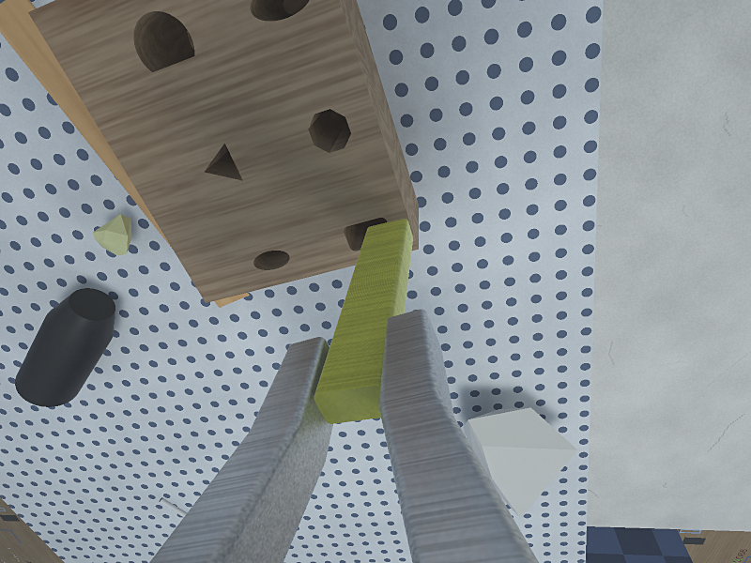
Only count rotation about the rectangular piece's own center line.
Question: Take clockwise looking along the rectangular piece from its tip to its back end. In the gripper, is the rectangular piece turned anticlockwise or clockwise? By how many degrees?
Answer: 4° anticlockwise
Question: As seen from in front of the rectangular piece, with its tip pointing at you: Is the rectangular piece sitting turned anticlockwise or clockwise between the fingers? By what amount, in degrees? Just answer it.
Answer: 4° anticlockwise
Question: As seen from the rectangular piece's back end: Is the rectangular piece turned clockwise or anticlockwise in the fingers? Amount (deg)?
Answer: 4° clockwise
